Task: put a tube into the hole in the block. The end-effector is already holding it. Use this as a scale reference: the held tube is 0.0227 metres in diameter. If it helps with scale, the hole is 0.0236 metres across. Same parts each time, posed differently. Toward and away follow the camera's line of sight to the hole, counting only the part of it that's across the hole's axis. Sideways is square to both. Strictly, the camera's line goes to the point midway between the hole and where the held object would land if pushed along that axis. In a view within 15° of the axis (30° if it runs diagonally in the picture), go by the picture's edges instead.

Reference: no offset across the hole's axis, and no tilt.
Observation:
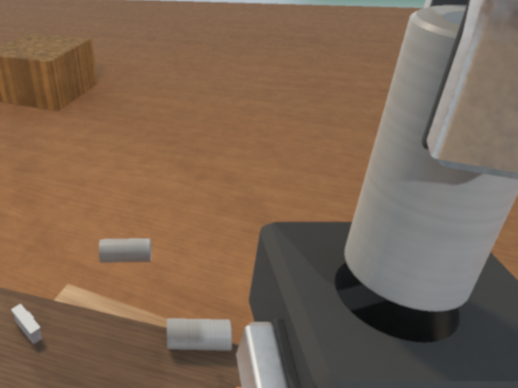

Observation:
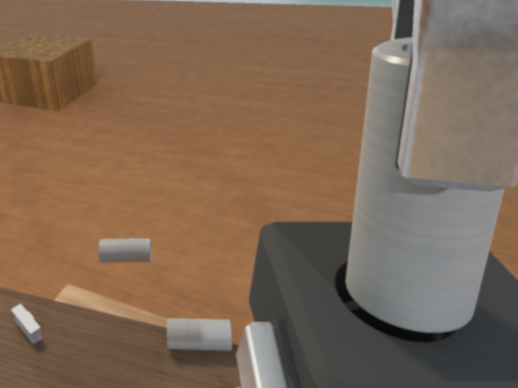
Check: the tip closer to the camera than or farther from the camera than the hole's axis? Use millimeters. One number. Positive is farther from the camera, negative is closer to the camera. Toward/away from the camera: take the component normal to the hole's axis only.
-0.7

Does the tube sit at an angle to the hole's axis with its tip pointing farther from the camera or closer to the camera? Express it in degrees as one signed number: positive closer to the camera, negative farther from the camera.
+2.5

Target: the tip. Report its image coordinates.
(406, 291)

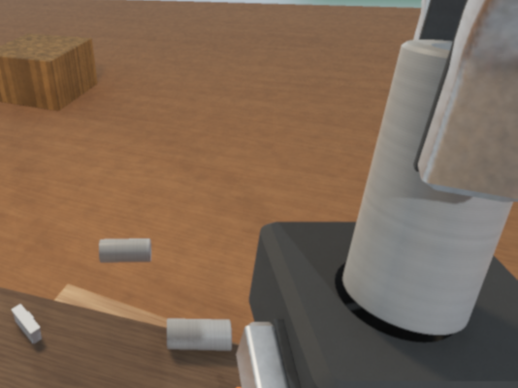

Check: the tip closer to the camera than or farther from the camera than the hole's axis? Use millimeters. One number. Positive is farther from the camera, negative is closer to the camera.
-1.6

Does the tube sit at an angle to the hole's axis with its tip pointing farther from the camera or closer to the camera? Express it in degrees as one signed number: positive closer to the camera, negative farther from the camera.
+8.6

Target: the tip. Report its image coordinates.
(402, 294)

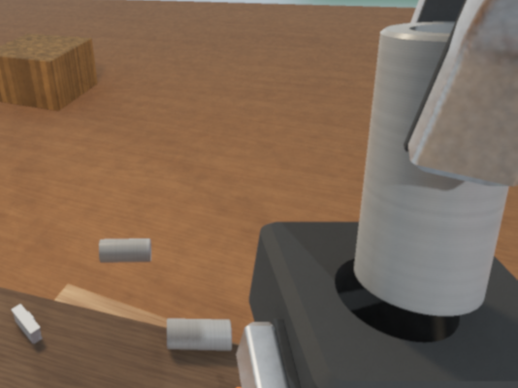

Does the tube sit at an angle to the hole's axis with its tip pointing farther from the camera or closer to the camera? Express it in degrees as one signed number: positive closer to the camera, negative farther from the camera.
+5.8

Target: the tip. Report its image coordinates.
(415, 278)

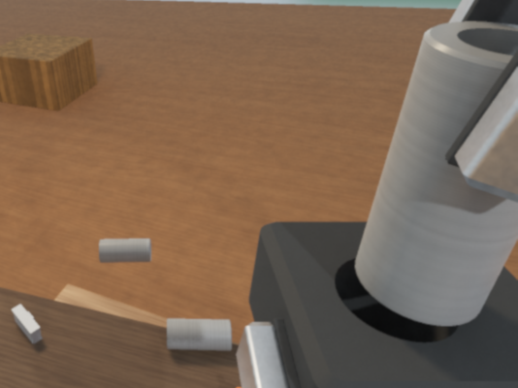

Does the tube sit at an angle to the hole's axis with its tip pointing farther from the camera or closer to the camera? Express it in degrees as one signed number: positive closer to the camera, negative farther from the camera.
-1.5

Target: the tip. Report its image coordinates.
(415, 279)

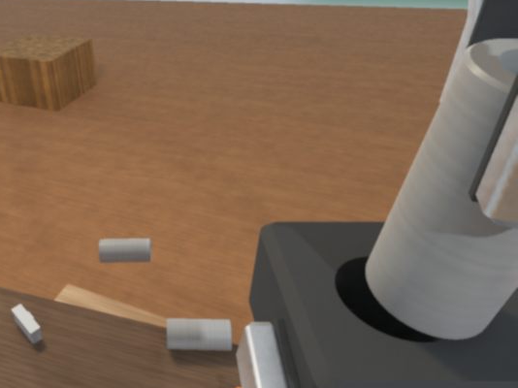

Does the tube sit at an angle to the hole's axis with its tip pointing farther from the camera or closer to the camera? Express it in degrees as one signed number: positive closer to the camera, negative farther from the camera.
-5.6

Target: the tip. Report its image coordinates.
(425, 287)

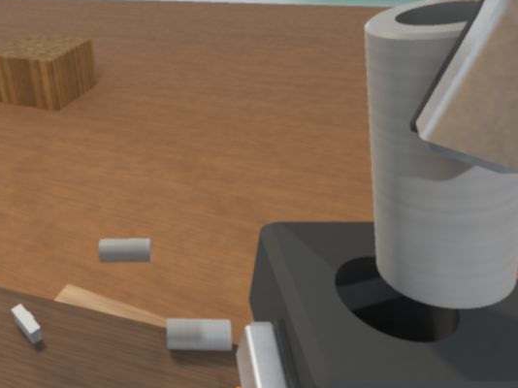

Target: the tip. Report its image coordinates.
(441, 265)

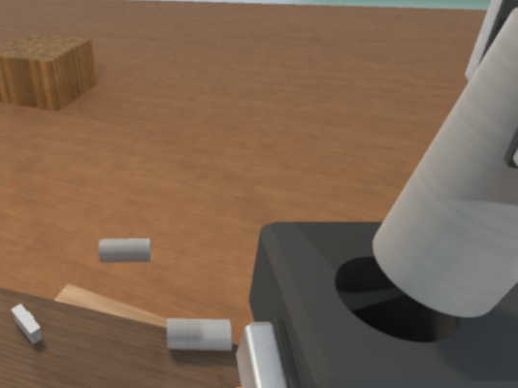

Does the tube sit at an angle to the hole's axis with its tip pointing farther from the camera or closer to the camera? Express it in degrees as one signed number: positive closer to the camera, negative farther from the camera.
-1.7

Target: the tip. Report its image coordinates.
(432, 266)
